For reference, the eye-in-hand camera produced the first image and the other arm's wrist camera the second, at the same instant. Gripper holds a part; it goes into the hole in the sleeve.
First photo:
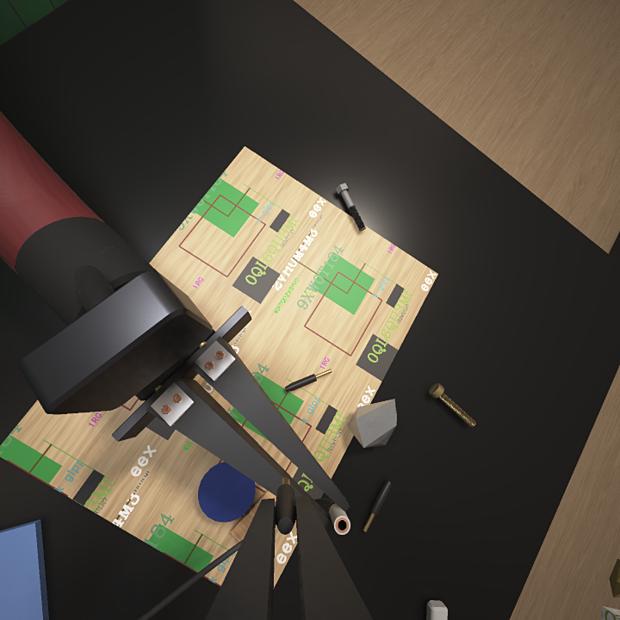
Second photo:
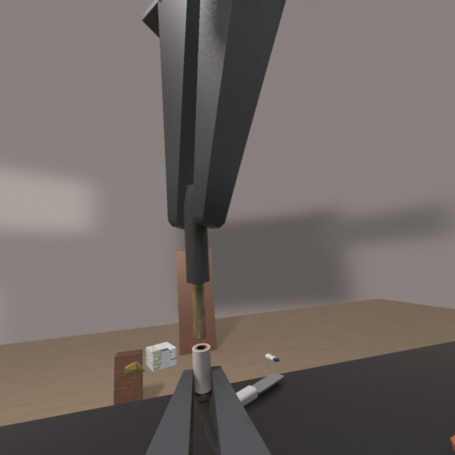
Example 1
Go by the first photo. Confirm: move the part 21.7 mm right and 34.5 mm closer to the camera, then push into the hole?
Not yet. That move goes the wrong way. Shift the part 21.7 mm right and 34.5 mm farther from the camera. Then slide it straight in.
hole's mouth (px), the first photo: (342, 525)
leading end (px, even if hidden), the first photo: (285, 481)
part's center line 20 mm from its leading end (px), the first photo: (285, 495)
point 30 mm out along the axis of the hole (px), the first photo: (354, 554)
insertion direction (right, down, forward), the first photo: [-0.08, 0.25, 0.96]
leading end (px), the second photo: (200, 338)
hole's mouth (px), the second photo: (201, 347)
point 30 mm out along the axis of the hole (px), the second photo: (198, 286)
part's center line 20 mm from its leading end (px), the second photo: (197, 275)
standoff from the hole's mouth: 20.9 mm
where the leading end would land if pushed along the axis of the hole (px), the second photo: (203, 406)
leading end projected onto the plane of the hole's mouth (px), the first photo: (285, 470)
